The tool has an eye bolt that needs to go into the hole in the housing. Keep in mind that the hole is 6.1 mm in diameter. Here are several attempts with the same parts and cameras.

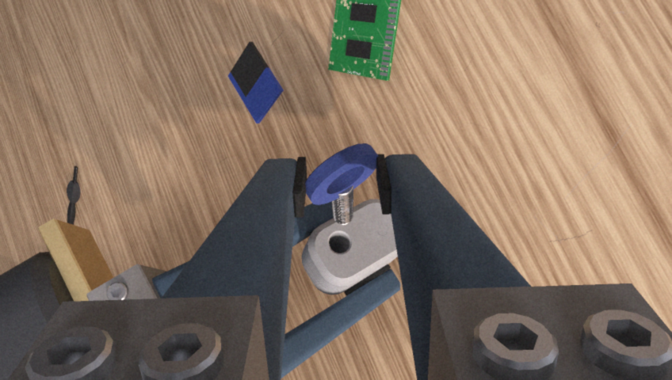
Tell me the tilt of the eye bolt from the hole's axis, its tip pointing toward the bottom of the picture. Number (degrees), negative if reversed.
0

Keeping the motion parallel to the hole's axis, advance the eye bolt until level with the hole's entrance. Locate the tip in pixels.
[327, 239]

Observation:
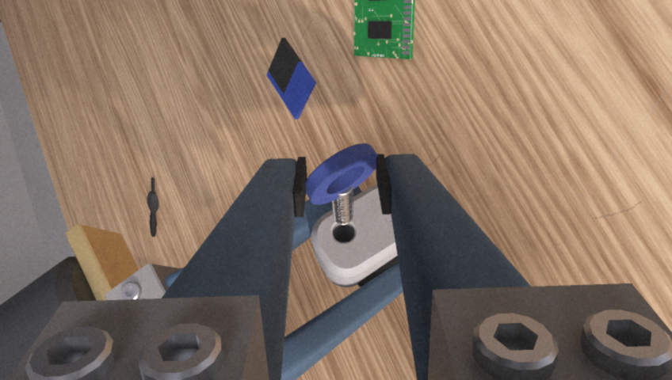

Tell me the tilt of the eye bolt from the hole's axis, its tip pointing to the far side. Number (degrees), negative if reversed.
0

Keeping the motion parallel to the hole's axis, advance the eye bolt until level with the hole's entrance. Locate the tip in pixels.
[343, 231]

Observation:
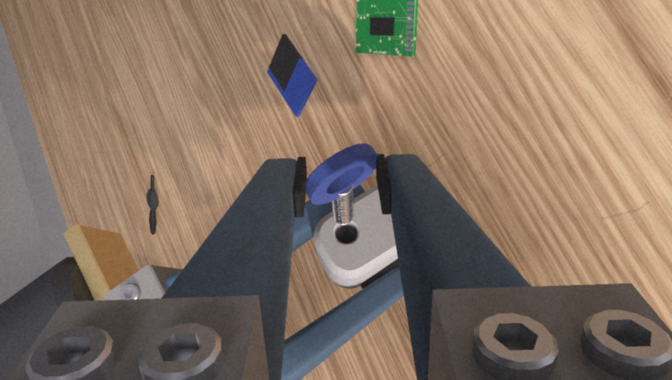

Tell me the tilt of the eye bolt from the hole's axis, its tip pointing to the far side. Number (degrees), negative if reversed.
0

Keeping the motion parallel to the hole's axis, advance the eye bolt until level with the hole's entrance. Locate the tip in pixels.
[343, 228]

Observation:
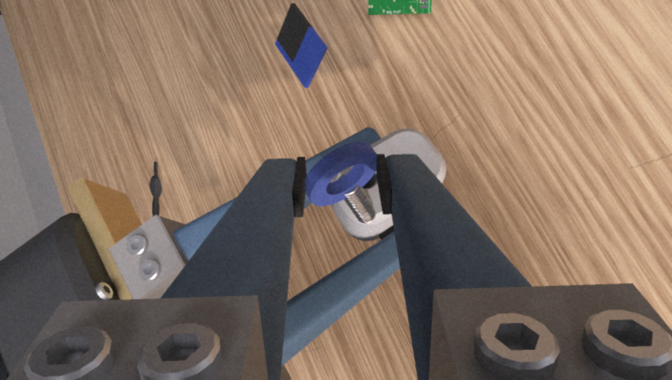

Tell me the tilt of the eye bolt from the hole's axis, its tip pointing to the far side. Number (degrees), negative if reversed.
+2

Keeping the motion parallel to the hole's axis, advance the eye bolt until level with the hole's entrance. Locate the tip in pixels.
[366, 215]

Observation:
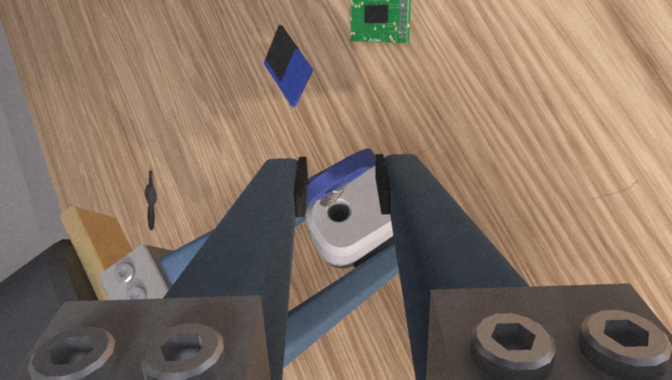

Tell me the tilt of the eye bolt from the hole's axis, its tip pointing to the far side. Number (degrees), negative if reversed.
+11

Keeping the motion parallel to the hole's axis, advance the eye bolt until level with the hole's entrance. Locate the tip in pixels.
[327, 211]

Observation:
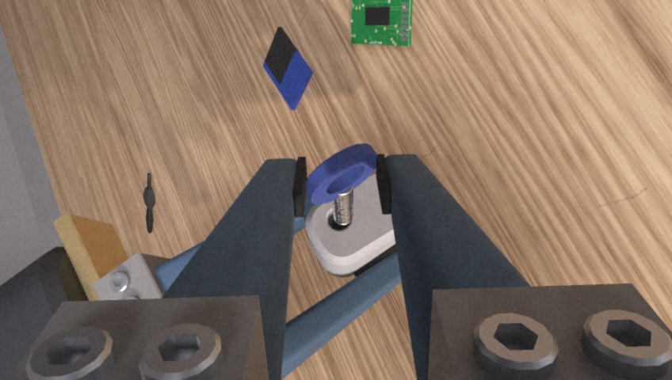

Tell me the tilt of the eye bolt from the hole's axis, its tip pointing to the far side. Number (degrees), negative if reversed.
0

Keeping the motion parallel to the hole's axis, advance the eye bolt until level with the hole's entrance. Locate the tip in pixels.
[343, 225]
